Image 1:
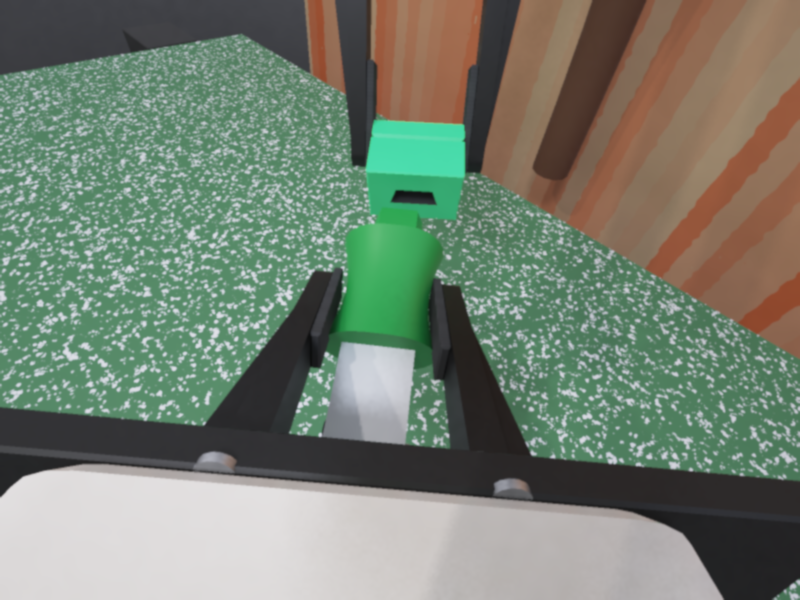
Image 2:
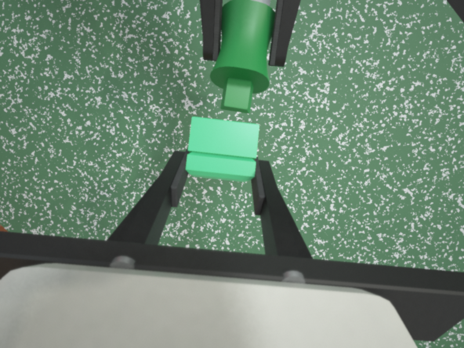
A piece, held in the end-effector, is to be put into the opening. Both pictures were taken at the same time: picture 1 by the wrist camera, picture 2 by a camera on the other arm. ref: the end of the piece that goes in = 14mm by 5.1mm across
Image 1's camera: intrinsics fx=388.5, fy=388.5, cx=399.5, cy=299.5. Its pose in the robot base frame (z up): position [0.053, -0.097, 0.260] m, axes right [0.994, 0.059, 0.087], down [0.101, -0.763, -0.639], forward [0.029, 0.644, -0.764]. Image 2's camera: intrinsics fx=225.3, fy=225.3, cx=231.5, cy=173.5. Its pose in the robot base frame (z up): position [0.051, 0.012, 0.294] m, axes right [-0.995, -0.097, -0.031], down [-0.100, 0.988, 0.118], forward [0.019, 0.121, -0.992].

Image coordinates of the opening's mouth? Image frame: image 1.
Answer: (413, 197)

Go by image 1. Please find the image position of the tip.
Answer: (399, 214)

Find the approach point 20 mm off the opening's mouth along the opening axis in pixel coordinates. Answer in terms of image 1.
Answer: (409, 250)

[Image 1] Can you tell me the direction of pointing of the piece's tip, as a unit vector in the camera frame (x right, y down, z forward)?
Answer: [0.12, -0.87, 0.48]

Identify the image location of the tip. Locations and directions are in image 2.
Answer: (235, 109)

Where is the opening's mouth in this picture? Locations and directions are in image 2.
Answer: (225, 126)

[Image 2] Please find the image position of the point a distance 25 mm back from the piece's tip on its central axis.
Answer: (242, 58)

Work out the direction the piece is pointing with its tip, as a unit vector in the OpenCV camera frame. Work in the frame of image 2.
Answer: [-0.14, 0.99, -0.08]

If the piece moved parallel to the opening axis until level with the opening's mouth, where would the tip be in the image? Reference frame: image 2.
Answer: (233, 126)

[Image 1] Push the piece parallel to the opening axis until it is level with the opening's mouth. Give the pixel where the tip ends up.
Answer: (401, 194)

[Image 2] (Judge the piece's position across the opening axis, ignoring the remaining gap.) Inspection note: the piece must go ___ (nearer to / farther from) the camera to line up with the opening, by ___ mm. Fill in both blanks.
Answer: Farther from, 1 mm

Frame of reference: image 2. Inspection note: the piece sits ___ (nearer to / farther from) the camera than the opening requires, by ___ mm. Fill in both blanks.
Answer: Nearer to, 1 mm

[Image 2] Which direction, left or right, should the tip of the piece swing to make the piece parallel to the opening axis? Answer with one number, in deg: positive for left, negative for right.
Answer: -2

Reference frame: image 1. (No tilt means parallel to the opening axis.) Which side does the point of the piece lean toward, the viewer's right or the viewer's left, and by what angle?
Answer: The viewer's right, 2°

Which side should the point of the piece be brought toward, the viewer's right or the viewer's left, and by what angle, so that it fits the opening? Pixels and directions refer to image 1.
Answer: The viewer's left, 2°

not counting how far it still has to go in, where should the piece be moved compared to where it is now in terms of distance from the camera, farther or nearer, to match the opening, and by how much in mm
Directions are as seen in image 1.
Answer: farther, 1 mm
